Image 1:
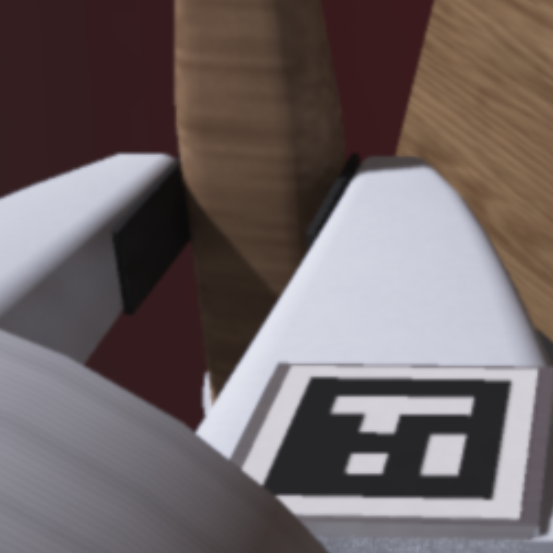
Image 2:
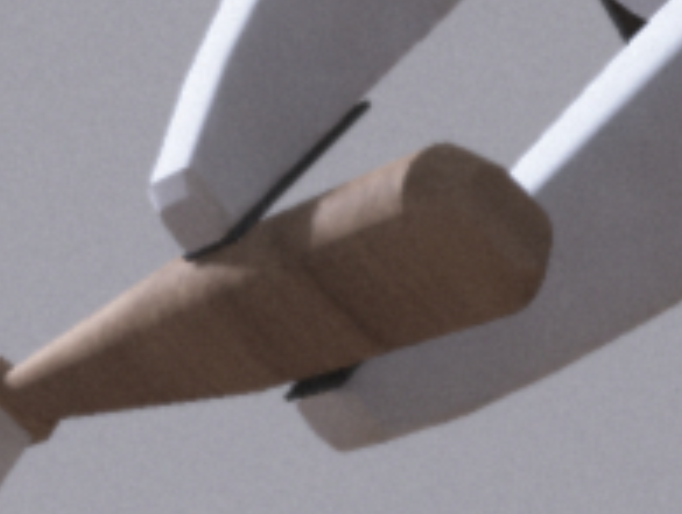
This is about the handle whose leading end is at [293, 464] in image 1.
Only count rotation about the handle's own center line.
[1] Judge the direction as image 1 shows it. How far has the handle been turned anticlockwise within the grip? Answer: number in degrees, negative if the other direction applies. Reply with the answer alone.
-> -10
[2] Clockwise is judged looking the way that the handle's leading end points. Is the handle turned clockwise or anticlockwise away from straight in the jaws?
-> Clockwise
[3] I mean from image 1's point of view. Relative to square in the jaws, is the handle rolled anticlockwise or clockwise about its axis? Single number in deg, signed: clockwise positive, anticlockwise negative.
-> 10
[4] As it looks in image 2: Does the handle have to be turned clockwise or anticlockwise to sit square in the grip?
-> Clockwise
